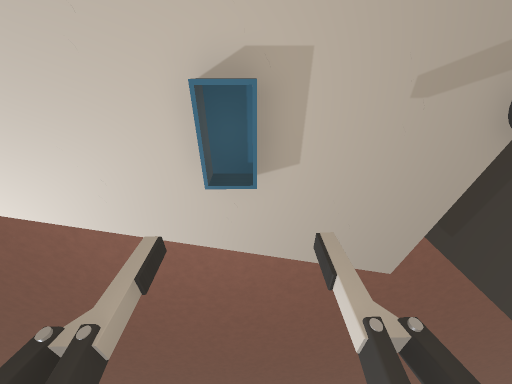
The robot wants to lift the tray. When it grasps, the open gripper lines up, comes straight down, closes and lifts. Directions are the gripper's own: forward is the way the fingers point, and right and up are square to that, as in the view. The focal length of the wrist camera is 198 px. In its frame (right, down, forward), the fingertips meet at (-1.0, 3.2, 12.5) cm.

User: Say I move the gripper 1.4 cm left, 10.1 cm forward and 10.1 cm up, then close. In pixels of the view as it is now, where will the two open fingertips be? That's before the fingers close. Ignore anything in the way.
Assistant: (163, 61) and (281, 59)

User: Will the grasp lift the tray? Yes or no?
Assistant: No

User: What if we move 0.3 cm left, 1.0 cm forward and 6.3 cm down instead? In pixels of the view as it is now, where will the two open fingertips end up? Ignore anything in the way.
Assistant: (184, 288) and (297, 285)

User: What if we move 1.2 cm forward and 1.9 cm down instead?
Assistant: (177, 250) and (306, 247)
